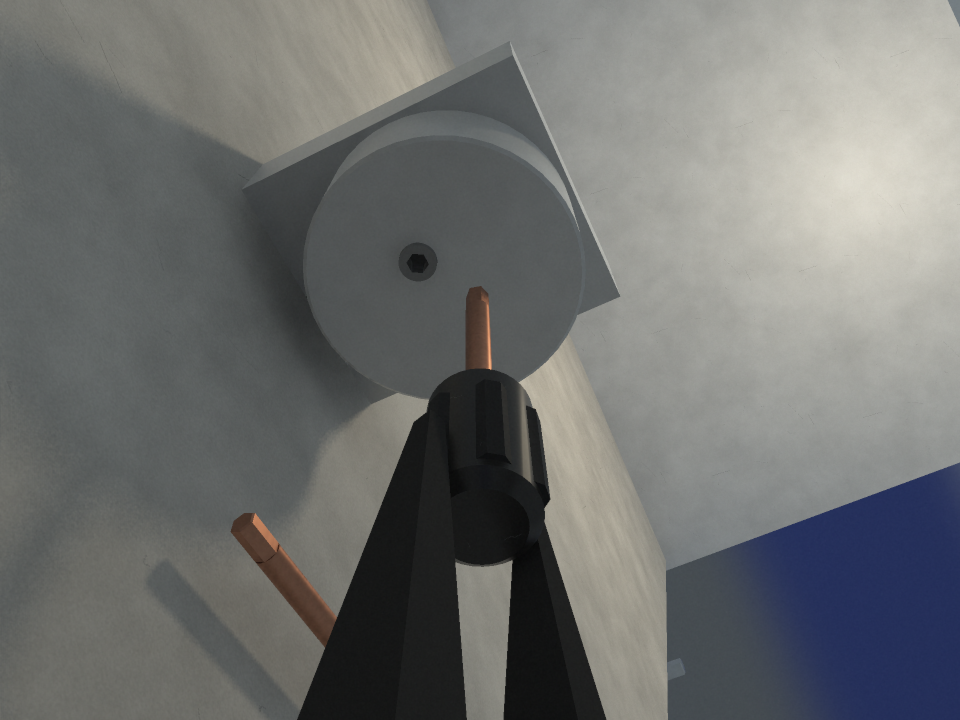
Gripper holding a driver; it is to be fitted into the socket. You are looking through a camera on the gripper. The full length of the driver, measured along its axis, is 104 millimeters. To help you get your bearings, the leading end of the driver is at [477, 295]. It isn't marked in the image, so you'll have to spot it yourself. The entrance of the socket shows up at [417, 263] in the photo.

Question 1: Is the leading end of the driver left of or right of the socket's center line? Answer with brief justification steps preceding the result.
Tip at [477, 295], socket at [417, 263]
Gap along the axis ≈ 27.2 mm
Pushed straight in, it lands at [477, 261]
Its miss has a component of 59.5 px right
Scale that way ≈ 3.28 px/mm
Offset = 59.5 / 3.28 = 18.1 mm
Final answer: Right
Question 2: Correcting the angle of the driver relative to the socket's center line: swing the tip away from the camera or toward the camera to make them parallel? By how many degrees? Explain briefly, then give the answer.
If it were straight, the driver would be seen about 22° from end-on
It's seen about 24° from end-on
Its rear end leans 24 - 22 = 2° away from the camera, so its tip points toward the camera
Final answer: Away, 2°
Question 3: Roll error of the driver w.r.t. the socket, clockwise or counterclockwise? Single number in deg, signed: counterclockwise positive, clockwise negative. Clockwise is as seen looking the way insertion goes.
+15
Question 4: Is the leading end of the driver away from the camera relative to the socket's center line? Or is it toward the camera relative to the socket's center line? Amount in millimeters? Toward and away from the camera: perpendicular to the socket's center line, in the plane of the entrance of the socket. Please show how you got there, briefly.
Tip at [477, 295], socket at [417, 263]
Gap along the axis ≈ 27.2 mm
Pushed straight in, it lands at [477, 261]
Its miss has a component of 7.4 px toward the camera
Scale that way ≈ 3.09 px/mm
Offset = 7.4 / 3.09 = 2.4 mm
Final answer: Toward, 2.4 mm
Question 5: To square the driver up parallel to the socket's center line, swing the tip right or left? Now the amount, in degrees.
Right, 1°
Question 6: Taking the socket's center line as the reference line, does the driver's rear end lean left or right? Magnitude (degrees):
Right, 1°
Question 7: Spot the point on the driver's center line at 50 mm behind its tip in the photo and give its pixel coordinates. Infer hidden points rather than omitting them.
[479, 382]
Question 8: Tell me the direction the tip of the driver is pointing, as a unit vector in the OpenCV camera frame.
[-0.01, -0.47, 0.88]
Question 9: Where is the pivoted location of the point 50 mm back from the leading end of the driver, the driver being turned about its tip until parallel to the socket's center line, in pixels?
[476, 376]
